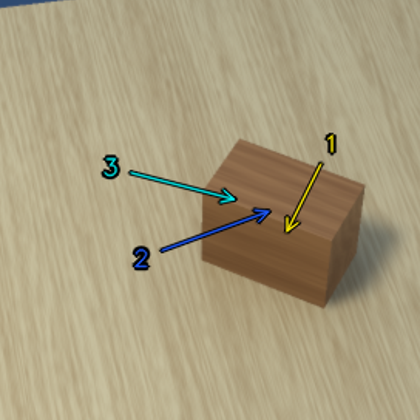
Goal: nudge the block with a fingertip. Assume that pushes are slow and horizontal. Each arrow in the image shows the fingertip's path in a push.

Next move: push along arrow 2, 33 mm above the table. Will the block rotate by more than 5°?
Yes
